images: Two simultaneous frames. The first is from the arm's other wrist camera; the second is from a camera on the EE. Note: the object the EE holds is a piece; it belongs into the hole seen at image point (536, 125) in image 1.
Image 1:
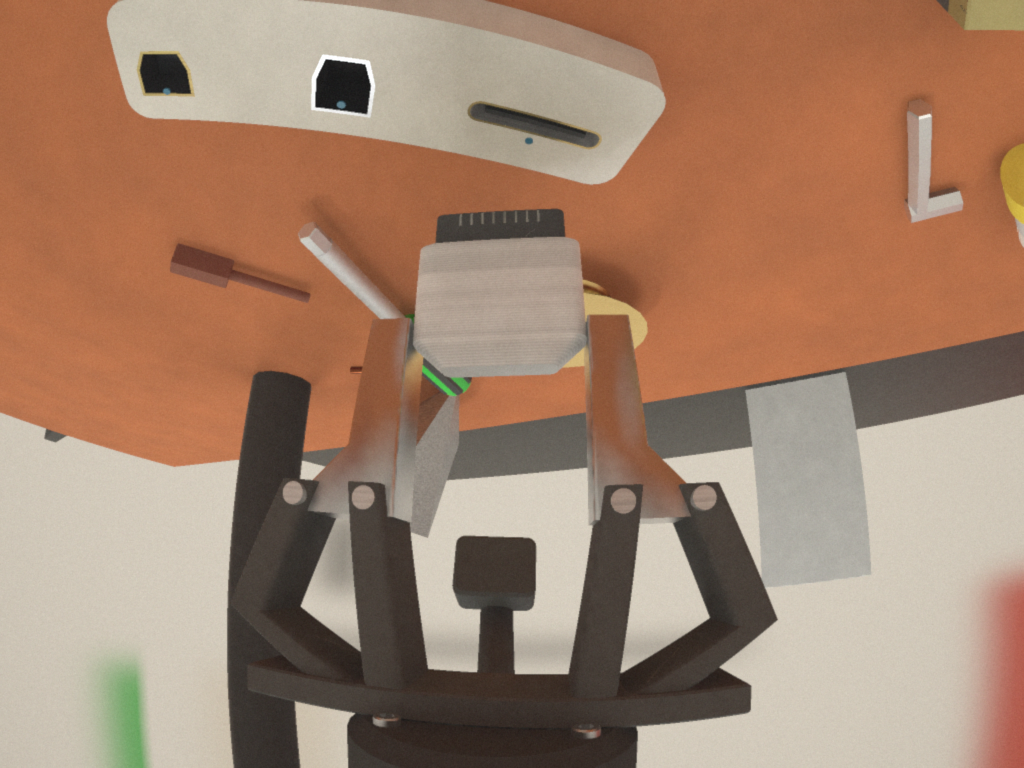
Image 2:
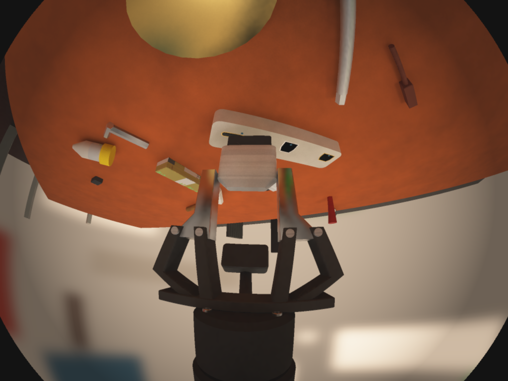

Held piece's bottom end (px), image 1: (500, 215)
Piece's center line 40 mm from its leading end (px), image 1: (499, 367)
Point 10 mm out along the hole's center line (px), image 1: (536, 153)
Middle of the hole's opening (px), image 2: (240, 137)
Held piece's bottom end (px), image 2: (249, 137)
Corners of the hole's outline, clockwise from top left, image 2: (222, 131), (258, 138), (256, 142), (221, 135)
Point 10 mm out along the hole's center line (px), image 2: (239, 146)
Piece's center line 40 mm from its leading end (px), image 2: (246, 188)
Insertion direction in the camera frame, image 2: [0.01, -0.93, 0.36]
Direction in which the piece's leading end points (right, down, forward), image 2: [0.04, -0.93, 0.38]
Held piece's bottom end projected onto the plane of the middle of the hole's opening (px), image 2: (250, 123)
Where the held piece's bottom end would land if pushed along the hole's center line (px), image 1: (501, 175)
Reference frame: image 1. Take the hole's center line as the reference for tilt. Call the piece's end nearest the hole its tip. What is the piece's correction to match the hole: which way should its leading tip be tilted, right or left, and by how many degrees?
Right, 2 degrees
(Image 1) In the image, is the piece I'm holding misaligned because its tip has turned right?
No
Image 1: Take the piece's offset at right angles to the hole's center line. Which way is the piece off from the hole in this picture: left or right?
left
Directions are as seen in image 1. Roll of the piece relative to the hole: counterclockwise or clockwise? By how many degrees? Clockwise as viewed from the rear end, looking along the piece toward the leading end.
Counterclockwise, 22°
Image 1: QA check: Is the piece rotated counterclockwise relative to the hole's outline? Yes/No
Yes
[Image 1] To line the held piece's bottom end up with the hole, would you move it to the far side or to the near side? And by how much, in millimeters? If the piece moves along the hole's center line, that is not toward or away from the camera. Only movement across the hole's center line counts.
Near side, 18 mm
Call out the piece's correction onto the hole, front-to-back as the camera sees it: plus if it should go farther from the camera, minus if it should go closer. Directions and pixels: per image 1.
-18 mm
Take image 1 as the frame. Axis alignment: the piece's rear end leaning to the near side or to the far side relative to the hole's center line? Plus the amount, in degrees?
Far side, 1°
